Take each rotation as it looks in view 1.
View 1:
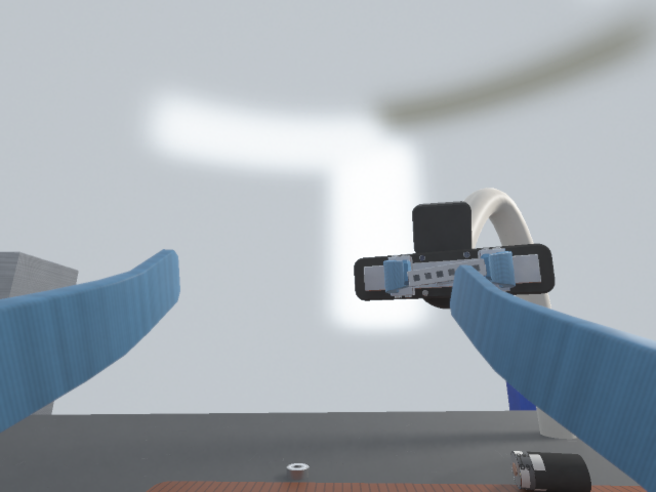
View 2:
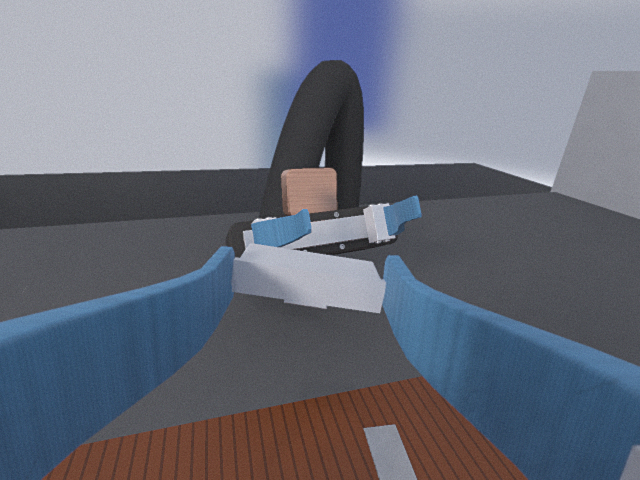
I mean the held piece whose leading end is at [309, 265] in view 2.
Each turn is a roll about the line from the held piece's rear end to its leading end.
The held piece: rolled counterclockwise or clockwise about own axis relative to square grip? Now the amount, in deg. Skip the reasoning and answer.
Counterclockwise, 6°
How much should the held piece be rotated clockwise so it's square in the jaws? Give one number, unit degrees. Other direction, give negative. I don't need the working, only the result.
6
